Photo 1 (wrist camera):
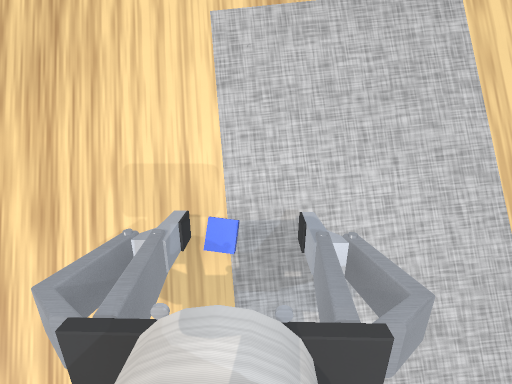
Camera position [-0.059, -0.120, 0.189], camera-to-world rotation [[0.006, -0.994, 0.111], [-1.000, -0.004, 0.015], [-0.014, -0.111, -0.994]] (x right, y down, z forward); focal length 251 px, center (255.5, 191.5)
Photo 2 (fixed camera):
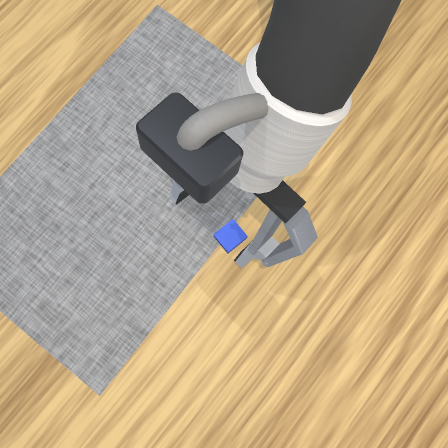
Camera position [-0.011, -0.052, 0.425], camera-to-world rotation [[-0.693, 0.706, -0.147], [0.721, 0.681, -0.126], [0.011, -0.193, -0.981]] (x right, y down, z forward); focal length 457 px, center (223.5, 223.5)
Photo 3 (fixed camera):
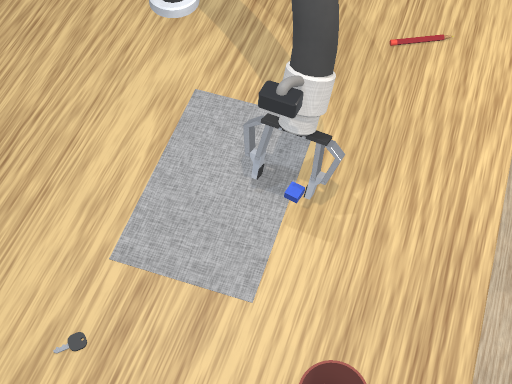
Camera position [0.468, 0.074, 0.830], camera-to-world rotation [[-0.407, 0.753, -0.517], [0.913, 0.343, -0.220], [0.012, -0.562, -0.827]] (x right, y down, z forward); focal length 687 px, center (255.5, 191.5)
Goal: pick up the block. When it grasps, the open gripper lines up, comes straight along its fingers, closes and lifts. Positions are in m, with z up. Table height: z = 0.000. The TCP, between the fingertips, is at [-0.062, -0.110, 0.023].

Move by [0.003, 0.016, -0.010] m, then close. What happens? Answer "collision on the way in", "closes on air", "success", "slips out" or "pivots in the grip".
success

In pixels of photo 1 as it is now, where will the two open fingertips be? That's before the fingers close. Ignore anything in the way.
[171, 219] and [272, 220]

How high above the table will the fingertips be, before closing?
0.013 m

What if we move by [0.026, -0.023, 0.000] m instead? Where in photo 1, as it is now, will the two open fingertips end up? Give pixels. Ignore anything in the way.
[226, 184] and [333, 185]

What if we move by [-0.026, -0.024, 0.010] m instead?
[224, 267] and [341, 269]

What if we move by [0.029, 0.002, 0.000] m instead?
[188, 180] and [294, 181]

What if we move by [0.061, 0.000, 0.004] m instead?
[191, 132] and [298, 133]

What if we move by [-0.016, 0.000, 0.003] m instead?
[188, 249] and [299, 251]
